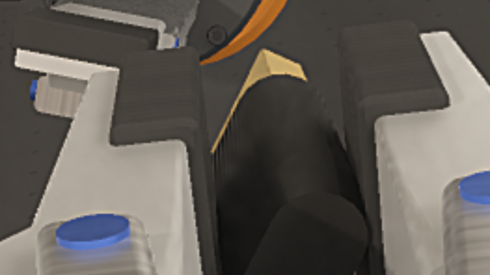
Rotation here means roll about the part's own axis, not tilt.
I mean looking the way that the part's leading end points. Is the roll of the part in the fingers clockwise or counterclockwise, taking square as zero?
clockwise
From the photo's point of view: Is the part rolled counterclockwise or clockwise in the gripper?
clockwise
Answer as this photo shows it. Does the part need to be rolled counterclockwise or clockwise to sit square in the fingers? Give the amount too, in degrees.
counterclockwise, 32°
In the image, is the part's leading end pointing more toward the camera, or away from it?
away
